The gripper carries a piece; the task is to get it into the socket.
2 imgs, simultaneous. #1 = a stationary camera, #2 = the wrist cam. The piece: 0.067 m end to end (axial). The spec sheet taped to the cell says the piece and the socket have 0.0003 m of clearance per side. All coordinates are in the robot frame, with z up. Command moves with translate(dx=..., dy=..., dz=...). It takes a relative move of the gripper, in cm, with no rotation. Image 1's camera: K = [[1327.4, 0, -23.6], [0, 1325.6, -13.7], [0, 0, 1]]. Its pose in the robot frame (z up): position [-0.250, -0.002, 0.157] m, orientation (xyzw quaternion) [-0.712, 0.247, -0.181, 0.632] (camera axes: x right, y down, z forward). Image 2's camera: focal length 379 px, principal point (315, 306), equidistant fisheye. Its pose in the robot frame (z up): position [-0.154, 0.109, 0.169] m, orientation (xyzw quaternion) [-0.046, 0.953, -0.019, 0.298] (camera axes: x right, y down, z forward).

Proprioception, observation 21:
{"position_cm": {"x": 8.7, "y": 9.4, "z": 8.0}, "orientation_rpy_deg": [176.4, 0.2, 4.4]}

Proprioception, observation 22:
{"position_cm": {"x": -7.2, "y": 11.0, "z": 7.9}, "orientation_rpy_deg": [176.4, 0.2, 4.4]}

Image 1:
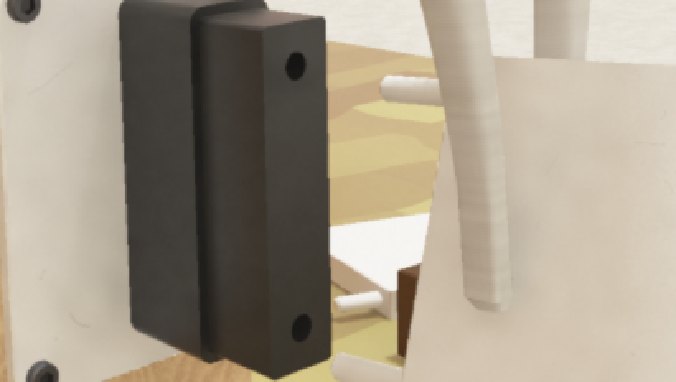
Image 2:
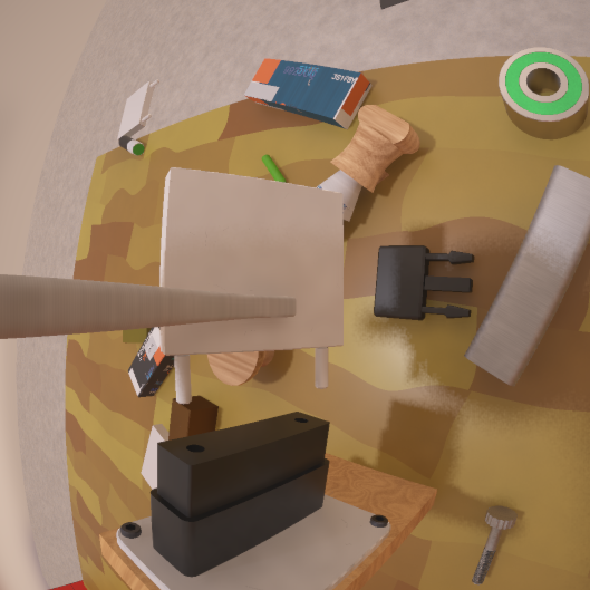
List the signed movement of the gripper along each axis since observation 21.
{"x": -15.9, "y": 1.6, "z": -0.1}

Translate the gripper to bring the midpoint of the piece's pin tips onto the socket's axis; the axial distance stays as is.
translate(dx=-0.3, dy=0.0, dz=0.3)
